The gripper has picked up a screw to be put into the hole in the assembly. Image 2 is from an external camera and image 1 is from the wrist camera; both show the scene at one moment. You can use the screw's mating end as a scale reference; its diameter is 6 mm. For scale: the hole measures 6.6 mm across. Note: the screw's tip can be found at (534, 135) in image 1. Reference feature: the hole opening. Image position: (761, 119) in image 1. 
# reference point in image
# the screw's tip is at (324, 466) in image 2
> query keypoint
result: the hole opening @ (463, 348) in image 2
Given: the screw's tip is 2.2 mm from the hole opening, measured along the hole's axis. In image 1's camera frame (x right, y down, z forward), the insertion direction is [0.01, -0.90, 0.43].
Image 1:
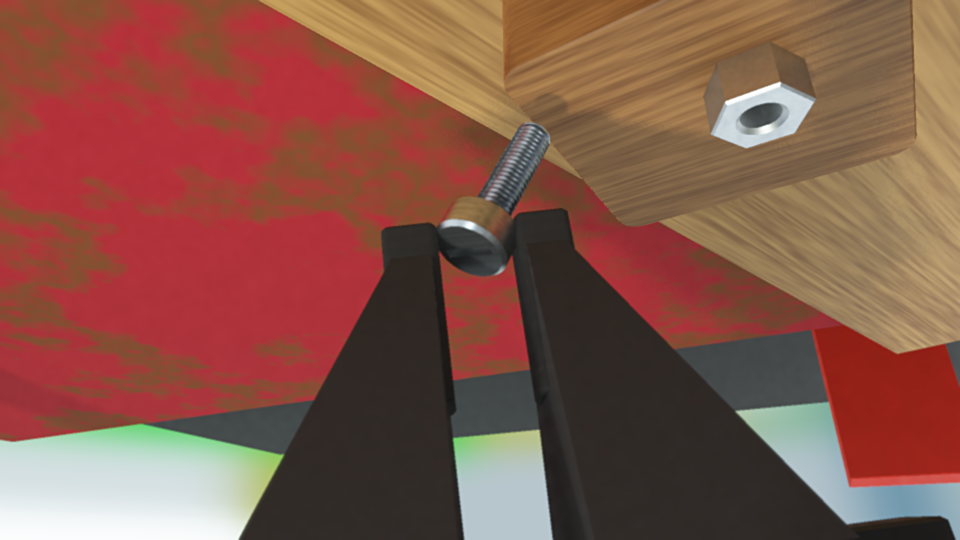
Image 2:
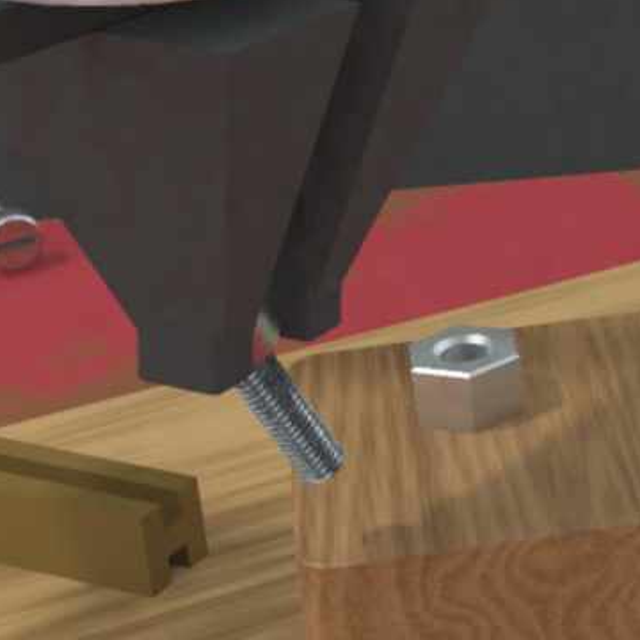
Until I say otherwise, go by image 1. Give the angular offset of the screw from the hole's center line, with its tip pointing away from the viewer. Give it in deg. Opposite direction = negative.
19

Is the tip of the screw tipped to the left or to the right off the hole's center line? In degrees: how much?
18 deg right
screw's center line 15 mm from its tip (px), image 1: (500, 195)
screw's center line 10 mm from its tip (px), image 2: (284, 412)
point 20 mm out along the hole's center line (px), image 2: (448, 210)
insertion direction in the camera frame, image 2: [0.04, 0.93, 0.37]
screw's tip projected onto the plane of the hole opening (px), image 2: (326, 482)
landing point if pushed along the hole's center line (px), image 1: (533, 125)

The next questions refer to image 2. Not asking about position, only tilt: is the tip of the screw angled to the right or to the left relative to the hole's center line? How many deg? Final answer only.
22 deg right

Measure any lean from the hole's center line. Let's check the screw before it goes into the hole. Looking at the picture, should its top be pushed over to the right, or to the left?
Right
